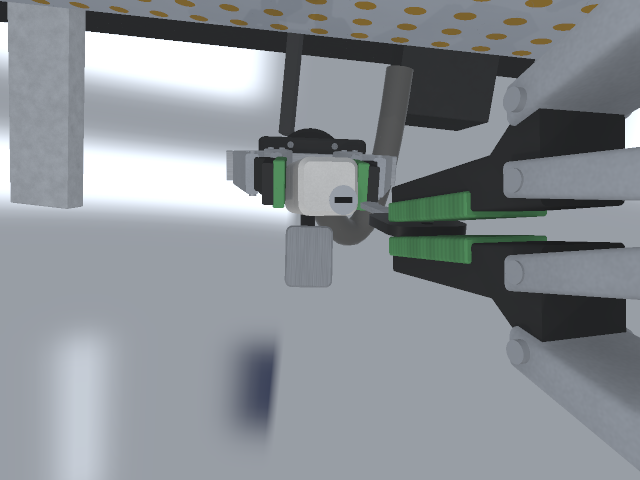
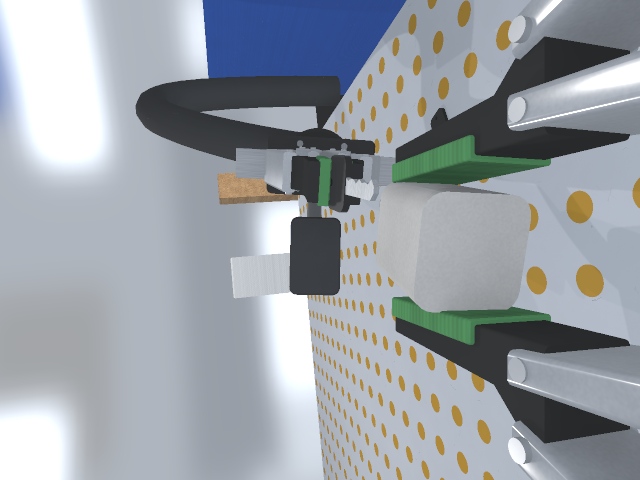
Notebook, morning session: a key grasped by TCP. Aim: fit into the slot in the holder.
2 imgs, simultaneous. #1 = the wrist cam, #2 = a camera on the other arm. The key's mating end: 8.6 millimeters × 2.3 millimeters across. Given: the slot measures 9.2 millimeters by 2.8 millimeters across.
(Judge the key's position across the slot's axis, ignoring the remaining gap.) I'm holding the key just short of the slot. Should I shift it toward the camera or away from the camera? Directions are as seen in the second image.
I should shift it away from the camera.
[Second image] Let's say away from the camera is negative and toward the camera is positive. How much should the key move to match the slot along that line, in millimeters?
-2 mm
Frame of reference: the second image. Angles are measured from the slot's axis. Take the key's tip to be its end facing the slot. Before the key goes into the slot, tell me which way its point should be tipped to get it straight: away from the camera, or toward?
Toward
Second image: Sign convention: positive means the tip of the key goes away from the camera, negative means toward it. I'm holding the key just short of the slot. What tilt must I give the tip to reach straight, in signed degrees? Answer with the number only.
-6.5
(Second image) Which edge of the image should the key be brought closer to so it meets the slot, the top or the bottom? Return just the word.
bottom
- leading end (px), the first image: [367, 204]
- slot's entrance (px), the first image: [343, 200]
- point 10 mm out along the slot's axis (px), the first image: [350, 200]
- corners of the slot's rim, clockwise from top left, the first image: [334, 197], [352, 197], [352, 202], [334, 203]
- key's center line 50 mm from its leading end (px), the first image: [419, 225]
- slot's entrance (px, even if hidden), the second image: [400, 206]
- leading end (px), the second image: [376, 190]
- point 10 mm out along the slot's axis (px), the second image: [391, 202]
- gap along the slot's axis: 24 mm
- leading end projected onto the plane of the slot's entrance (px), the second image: [396, 197]
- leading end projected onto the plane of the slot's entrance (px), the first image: [349, 203]
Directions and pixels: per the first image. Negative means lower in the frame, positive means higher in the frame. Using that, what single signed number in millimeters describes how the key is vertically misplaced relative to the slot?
-2 mm
